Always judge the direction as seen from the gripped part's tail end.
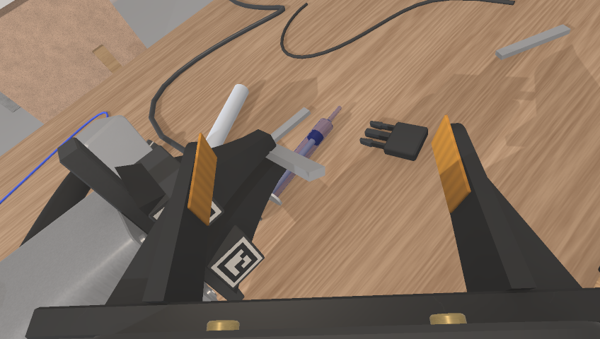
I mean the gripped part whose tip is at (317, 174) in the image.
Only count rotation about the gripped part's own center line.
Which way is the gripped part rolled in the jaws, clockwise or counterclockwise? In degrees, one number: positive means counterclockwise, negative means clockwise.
25
